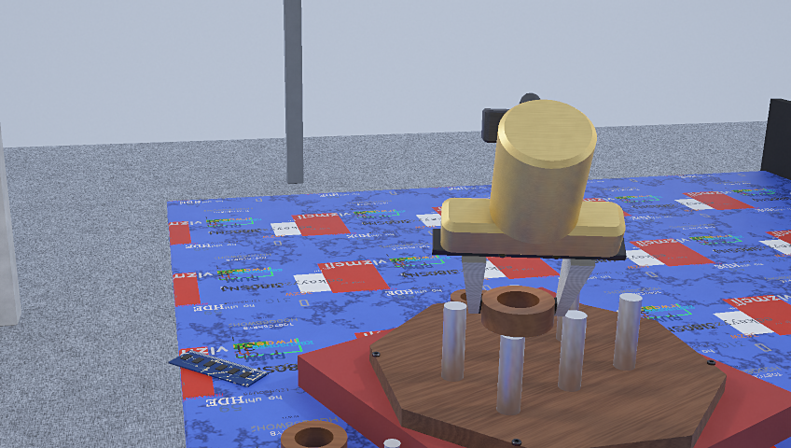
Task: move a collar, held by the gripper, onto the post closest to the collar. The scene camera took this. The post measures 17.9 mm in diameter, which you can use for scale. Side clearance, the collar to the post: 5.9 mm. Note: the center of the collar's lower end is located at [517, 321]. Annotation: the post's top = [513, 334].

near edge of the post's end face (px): [512, 339]
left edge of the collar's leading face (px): [481, 319]
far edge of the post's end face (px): [513, 329]
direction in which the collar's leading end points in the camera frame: [0.00, 0.95, 0.32]
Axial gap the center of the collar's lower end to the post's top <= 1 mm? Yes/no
no
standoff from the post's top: 17.5 mm
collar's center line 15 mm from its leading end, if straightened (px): [518, 302]
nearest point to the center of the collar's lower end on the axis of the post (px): [514, 312]
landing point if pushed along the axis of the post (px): [515, 344]
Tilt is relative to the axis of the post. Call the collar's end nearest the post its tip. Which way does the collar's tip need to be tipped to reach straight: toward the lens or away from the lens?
Toward the lens, by 2°.
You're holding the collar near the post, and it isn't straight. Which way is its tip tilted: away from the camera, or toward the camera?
away
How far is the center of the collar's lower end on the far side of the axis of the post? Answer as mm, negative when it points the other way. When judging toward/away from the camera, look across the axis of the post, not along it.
-17.9
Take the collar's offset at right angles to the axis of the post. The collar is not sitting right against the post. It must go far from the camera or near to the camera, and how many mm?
Far from the camera, by 17.9 mm.
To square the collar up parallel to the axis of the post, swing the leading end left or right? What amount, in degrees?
left, 1°
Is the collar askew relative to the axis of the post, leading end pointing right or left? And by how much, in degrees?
right, 1°
